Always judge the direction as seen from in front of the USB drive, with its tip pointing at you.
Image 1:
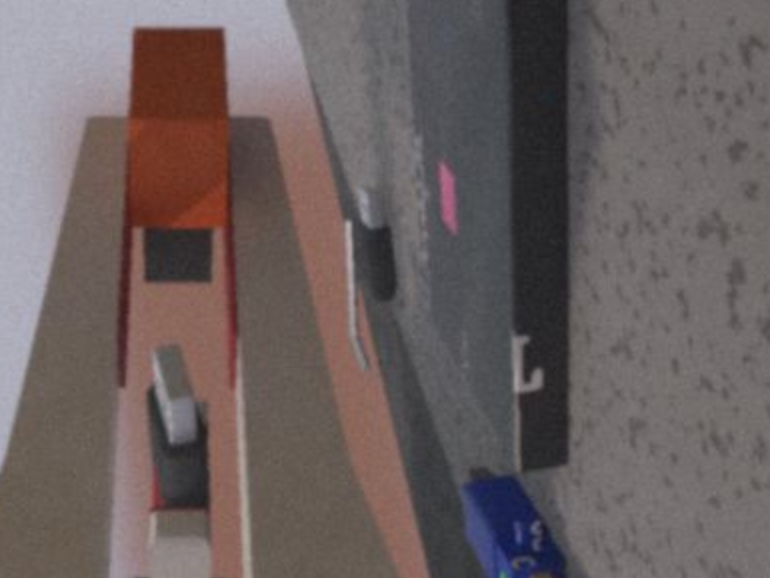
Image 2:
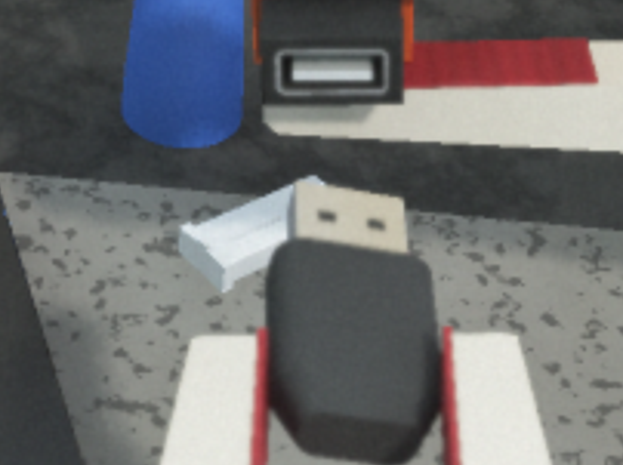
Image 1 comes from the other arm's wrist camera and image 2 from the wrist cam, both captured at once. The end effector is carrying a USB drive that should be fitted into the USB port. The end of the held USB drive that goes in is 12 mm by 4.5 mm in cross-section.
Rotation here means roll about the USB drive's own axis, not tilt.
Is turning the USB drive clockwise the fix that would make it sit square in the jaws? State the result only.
Yes
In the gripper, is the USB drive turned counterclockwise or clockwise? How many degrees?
Counterclockwise, 14°
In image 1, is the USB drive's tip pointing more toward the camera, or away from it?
Toward
